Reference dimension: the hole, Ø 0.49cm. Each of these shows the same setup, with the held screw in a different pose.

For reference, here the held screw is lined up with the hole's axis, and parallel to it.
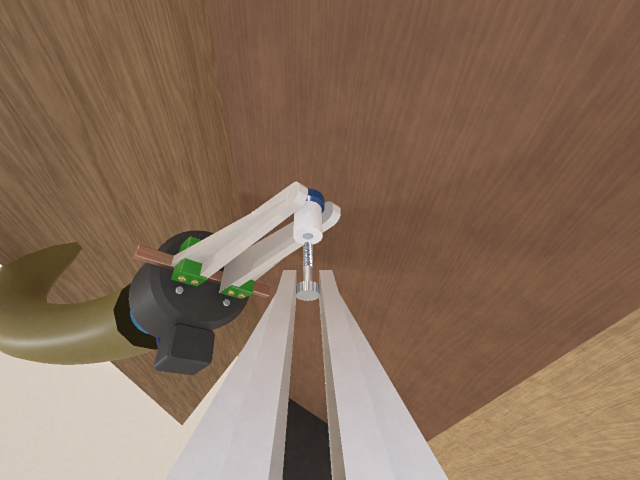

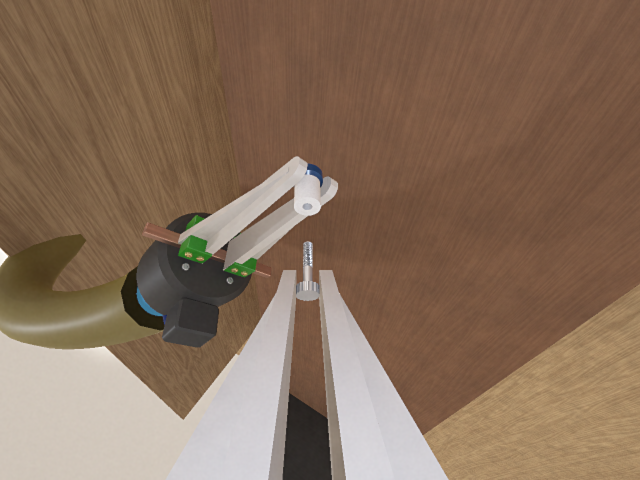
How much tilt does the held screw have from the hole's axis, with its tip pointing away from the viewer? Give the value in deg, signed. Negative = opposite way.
0.0
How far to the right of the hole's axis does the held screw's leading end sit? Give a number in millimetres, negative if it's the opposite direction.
0.3
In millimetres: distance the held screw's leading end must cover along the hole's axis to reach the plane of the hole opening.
22.3 mm

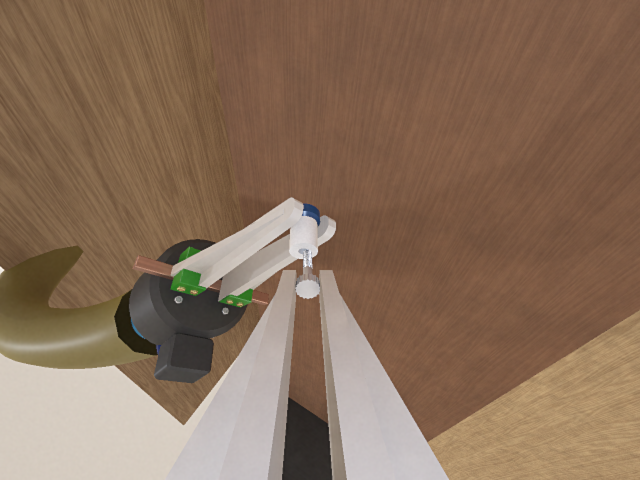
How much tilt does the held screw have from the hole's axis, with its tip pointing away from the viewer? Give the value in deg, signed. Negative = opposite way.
21.6
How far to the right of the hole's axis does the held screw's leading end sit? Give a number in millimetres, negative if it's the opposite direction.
1.8
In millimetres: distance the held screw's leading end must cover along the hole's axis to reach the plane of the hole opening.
0.8 mm
